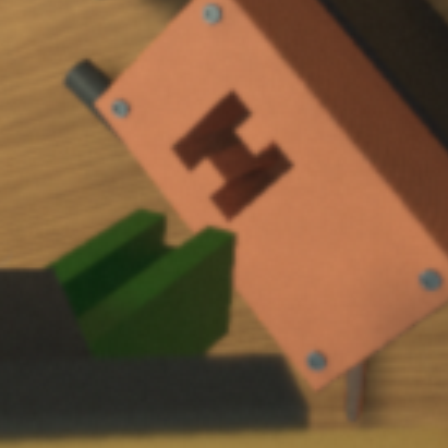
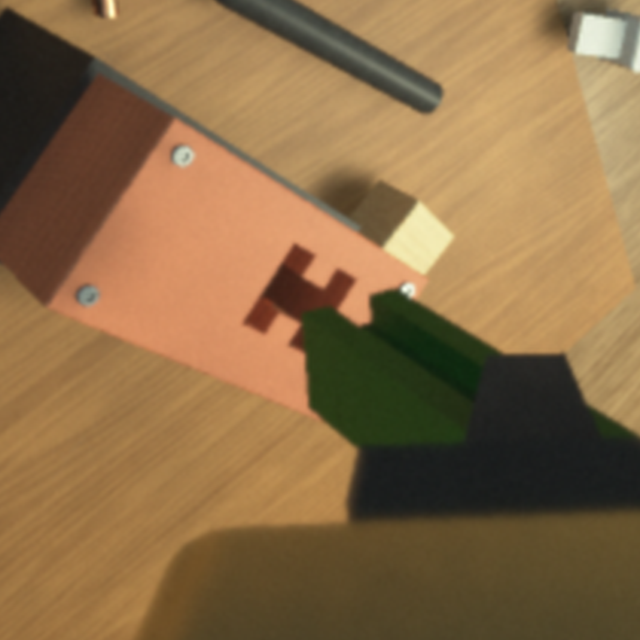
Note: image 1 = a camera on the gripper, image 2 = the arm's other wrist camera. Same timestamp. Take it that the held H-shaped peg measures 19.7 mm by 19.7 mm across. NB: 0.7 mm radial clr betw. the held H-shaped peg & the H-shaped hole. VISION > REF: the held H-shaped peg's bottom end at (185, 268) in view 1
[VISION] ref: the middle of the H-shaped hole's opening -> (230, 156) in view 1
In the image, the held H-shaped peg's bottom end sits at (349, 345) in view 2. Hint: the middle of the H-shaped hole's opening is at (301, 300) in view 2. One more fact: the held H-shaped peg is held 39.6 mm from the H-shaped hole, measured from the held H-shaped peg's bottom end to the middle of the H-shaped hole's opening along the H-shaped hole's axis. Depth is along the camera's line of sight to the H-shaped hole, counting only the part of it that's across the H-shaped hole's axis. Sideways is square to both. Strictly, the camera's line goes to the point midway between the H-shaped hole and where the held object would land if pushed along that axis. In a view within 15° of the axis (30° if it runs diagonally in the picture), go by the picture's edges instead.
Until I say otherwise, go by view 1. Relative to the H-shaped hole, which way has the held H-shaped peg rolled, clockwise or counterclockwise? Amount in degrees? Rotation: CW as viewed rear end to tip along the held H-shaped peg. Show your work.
Across its tip, its midline runs from (142, 256) to (230, 280)
Matched to the H-shaped hole, that would run from (154, 230) to (217, 306)
So it's rolled about 40° counterclockwise
Answer: counterclockwise, 40°

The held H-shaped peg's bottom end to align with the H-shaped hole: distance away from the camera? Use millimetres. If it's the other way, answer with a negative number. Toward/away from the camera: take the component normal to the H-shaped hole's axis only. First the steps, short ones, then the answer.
View 1: tip at (185, 268), H-shaped hole at (230, 156)
View 2: tip at (349, 345), H-shaped hole at (301, 300)
Let g be the gap along the axis, d the offset away from view 1's camera, and s the offset downward in view 1
s ≈ 15.9 mm
In view 1 it looks 15.5 mm out along the axis: 0.49 g + 0.87 d - 0.06 s = 15.5
In view 2 it looks 12.3 mm out along the axis: 0.63 g + 0.1 d - 0.77 s = 12.3
Solving: g = 39.5 mm, d = -3.3 mm
Answer: 3.3
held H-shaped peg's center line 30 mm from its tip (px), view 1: (102, 331)
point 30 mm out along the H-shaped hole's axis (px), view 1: (159, 186)
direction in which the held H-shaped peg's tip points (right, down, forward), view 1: [0.53, -0.26, 0.81]
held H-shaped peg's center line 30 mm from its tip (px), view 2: (437, 408)
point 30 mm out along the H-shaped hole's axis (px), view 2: (376, 354)
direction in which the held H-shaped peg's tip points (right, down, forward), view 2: [-0.65, -0.29, 0.70]
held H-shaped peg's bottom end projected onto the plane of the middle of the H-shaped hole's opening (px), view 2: (248, 272)
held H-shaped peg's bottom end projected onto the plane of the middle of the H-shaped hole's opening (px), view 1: (277, 216)

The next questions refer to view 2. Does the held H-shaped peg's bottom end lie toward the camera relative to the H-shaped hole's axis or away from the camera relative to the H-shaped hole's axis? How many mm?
toward, 16.2 mm

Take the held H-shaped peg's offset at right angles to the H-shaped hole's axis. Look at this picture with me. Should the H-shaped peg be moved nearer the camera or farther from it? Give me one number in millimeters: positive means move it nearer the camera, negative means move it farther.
-16.2 mm
